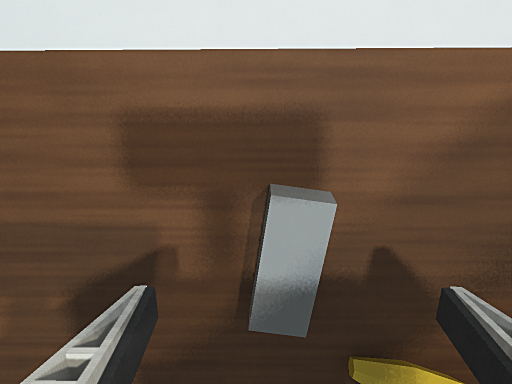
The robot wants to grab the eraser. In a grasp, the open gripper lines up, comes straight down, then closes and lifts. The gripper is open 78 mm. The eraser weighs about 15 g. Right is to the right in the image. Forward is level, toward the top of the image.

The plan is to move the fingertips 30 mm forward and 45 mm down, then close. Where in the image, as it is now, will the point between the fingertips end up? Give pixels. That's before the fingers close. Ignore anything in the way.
[288, 158]

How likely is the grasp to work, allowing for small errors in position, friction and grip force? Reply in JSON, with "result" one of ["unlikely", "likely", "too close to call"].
{"result": "unlikely"}

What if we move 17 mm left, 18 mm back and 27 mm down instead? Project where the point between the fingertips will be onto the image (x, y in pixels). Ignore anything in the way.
[241, 296]

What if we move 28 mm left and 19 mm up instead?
[182, 352]
